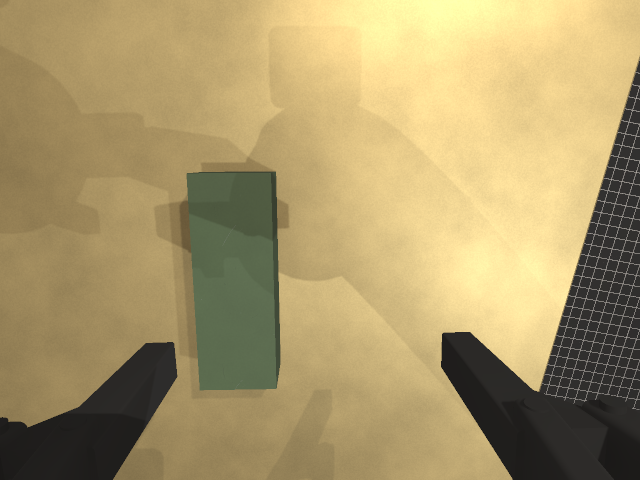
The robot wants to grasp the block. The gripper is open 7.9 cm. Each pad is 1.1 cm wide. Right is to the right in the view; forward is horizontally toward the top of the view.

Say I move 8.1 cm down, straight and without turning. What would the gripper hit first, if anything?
The block

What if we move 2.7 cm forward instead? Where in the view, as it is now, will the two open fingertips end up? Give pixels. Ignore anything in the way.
(170, 273) and (446, 264)

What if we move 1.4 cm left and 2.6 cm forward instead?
(118, 274) and (396, 265)

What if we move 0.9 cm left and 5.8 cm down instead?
(197, 298) and (380, 292)

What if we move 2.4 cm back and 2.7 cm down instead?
(202, 388) and (416, 380)
